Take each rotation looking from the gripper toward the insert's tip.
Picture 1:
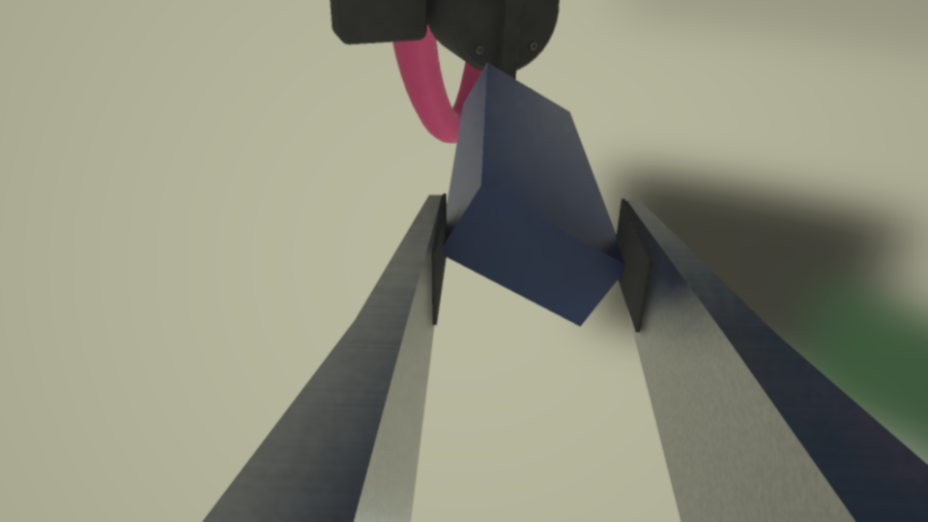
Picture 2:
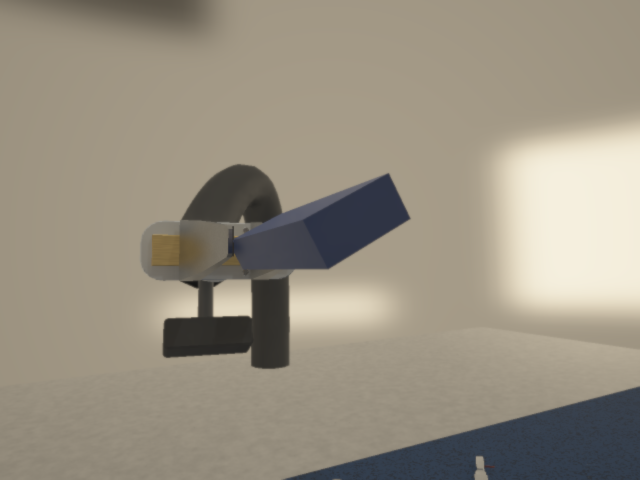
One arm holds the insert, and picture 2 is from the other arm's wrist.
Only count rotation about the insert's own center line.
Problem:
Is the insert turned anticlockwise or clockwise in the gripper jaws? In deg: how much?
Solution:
clockwise, 29 degrees
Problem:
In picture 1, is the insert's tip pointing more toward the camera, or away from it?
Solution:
away
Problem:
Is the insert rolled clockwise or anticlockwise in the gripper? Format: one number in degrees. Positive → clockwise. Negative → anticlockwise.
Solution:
29
